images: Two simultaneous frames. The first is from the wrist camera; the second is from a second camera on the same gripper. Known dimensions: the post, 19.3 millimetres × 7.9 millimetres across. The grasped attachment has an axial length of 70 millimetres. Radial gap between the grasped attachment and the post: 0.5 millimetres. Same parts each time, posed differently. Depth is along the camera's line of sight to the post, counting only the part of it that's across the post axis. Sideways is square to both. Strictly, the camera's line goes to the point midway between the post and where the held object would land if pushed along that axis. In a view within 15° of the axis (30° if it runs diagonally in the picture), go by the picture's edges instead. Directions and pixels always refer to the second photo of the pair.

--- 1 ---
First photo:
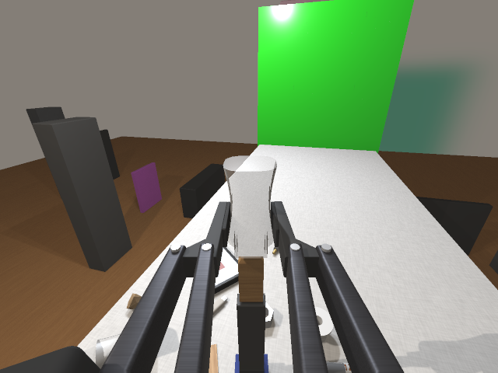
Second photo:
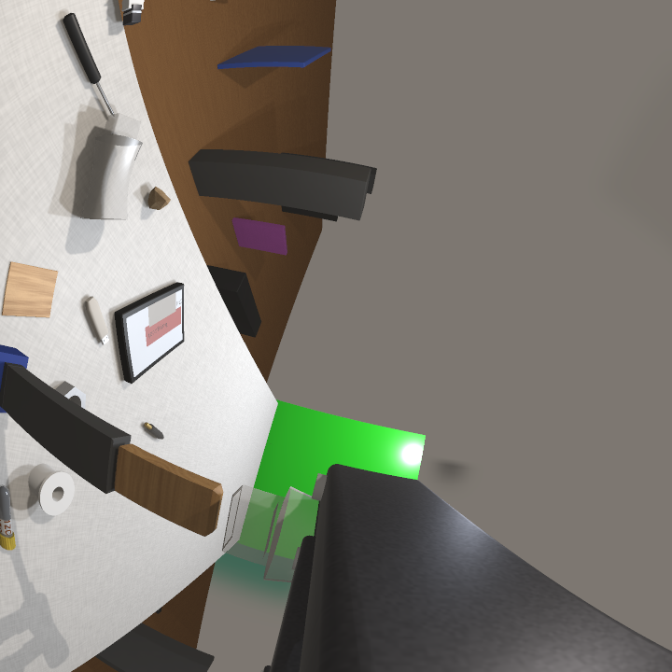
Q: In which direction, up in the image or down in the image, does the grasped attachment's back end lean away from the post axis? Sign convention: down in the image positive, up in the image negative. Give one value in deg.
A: 0
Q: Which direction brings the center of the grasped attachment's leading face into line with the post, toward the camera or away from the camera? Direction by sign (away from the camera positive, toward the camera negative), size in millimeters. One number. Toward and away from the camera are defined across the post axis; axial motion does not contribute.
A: -0.1
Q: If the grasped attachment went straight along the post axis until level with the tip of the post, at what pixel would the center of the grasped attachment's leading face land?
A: (217, 512)
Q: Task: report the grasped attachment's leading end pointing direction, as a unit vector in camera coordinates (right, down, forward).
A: [-0.97, -0.24, 0.04]
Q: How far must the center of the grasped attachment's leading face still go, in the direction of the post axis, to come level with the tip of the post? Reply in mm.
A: 5.3 mm

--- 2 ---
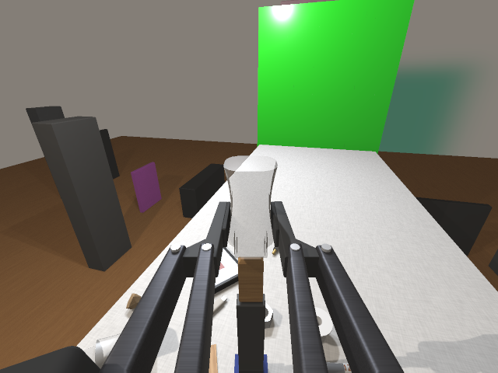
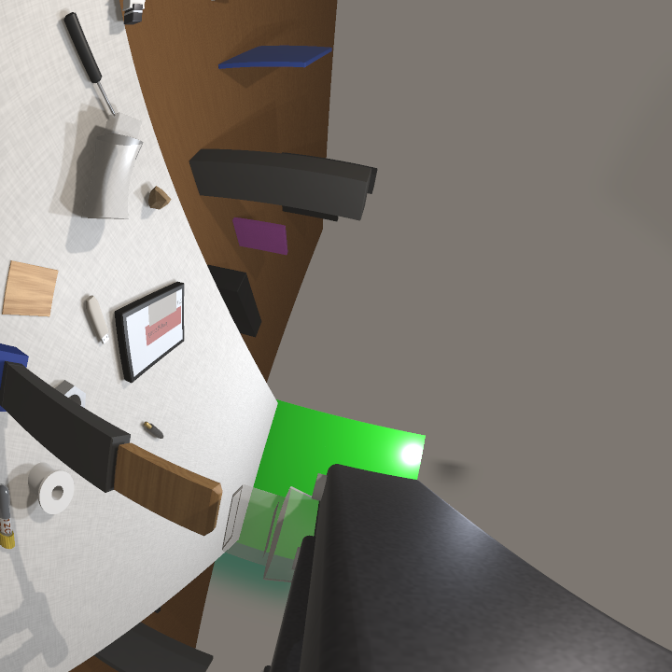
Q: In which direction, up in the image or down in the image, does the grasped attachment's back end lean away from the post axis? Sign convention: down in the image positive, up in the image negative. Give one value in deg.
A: 0
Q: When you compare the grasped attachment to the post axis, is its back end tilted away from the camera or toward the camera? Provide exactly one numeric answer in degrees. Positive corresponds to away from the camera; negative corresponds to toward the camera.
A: 0
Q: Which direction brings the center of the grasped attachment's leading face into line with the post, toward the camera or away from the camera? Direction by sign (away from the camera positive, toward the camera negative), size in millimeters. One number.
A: 0.0
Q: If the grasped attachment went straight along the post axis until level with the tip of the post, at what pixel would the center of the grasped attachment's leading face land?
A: (217, 511)
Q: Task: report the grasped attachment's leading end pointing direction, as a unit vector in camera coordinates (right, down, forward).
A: [-0.97, -0.25, 0.04]
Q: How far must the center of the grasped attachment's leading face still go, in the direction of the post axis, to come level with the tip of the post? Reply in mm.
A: 5.7 mm

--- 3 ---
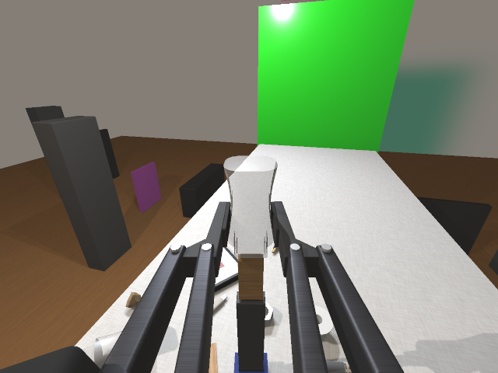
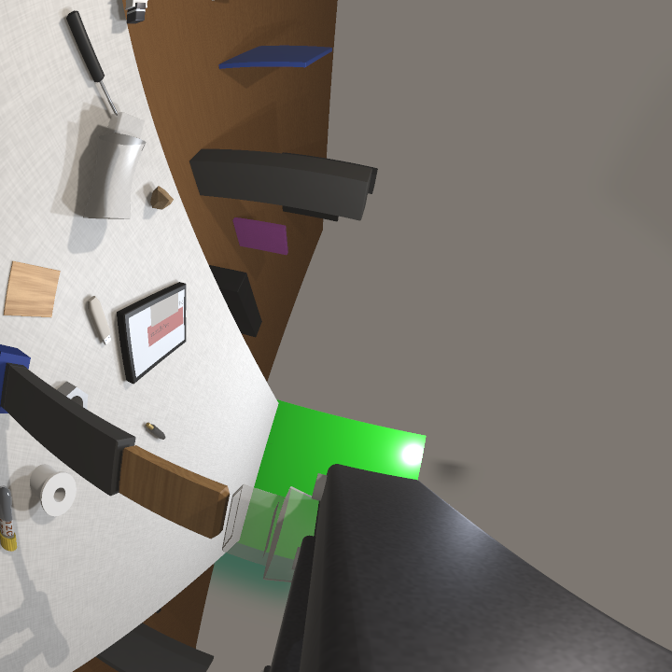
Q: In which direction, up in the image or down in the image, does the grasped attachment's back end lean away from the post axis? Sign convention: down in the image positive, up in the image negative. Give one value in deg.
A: 0
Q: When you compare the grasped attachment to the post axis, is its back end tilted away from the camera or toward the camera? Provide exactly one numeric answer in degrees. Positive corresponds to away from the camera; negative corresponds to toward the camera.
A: 0
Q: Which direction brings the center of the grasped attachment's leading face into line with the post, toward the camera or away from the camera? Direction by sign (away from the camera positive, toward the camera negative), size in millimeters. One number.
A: 0.0
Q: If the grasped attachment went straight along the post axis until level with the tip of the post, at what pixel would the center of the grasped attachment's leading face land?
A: (224, 514)
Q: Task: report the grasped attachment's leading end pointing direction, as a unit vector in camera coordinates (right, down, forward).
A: [-0.97, -0.25, 0.04]
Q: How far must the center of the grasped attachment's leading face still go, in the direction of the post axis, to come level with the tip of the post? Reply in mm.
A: 2.9 mm

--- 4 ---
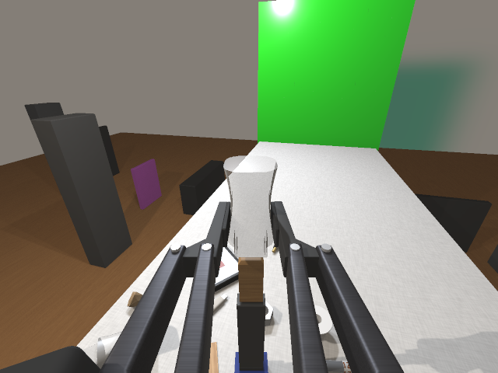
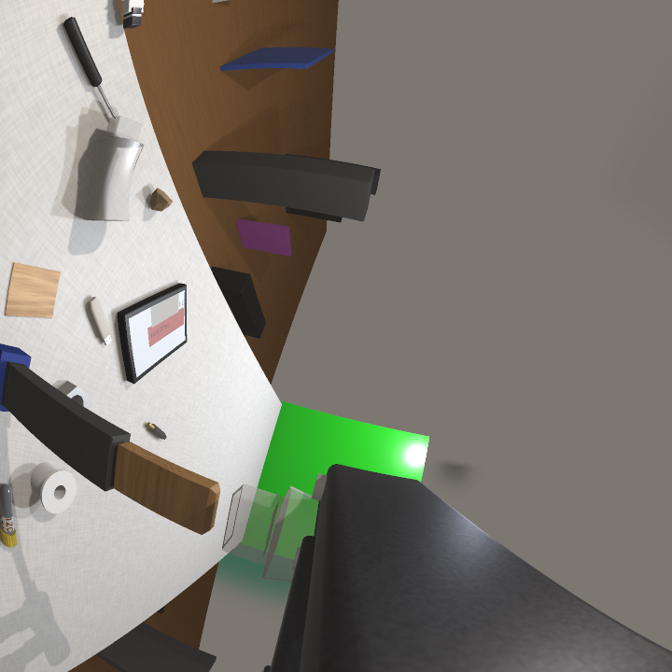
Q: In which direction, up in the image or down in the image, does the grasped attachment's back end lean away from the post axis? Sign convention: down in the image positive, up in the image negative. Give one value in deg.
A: 0
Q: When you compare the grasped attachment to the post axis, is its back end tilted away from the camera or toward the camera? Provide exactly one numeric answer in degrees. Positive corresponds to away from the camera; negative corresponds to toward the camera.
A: 0
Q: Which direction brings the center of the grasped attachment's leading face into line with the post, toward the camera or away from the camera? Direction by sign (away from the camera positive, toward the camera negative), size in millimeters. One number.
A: -0.2
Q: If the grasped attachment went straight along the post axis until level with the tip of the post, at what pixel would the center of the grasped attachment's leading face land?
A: (215, 510)
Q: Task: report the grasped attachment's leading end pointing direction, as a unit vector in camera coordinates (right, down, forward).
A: [-0.97, -0.24, 0.06]
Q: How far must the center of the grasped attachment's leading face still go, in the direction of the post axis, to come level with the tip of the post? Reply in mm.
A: 6.5 mm
